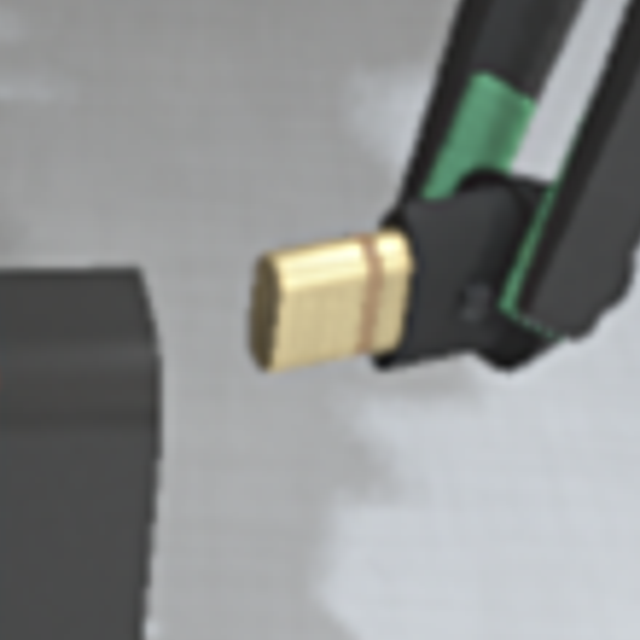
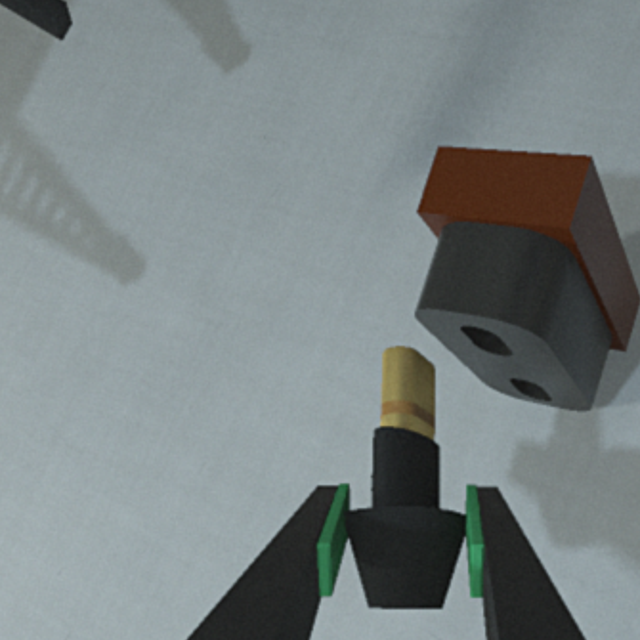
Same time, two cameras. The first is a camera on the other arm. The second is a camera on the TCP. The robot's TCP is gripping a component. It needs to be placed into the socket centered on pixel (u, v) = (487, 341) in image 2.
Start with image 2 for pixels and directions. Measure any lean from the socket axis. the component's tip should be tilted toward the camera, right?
yes

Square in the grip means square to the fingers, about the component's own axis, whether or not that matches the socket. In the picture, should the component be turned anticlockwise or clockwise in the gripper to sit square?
clockwise

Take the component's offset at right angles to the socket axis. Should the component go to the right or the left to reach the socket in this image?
The right

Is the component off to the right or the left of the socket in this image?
The left

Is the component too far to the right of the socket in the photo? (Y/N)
N

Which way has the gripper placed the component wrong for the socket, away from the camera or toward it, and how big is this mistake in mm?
Toward the camera, 14.4 mm.

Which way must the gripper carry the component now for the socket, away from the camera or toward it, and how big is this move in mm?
Away from the camera, 14.4 mm.

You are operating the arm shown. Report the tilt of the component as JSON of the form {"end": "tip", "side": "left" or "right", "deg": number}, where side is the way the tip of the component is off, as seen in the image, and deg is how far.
{"end": "tip", "side": "left", "deg": 16.4}

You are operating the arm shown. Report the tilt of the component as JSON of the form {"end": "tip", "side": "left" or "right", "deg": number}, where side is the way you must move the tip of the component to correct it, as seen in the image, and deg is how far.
{"end": "tip", "side": "right", "deg": 16.4}
